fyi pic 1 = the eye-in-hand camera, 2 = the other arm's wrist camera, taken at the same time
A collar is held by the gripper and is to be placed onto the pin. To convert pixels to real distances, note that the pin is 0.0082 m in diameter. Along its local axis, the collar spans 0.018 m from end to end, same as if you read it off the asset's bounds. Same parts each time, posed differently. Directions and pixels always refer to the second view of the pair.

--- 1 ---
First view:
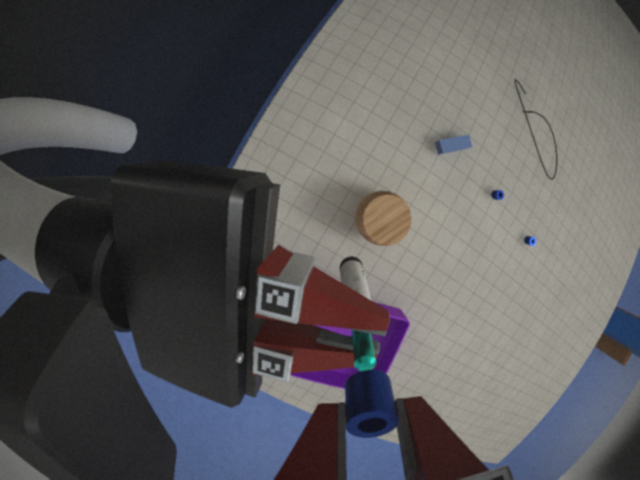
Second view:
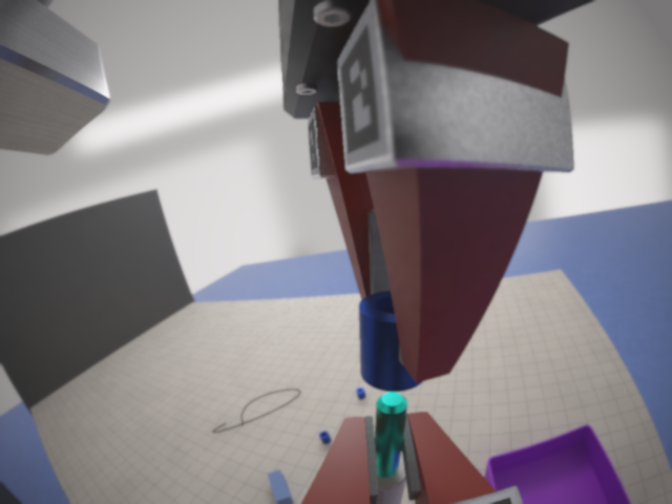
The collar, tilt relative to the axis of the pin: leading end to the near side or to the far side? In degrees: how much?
0 degrees
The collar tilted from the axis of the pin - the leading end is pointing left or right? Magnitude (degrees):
0 degrees
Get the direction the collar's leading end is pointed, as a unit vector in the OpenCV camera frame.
[0.07, 0.97, 0.23]

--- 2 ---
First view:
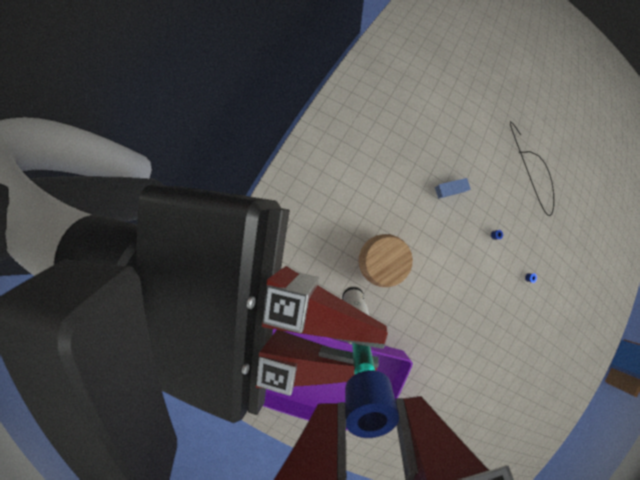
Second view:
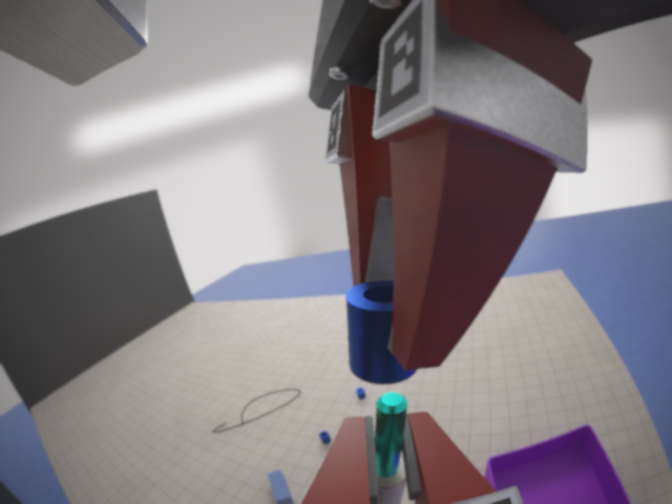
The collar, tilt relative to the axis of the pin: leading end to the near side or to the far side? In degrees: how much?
0 degrees
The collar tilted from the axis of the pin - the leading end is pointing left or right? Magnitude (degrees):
0 degrees
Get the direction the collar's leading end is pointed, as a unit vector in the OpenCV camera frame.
[0.07, 0.97, 0.23]
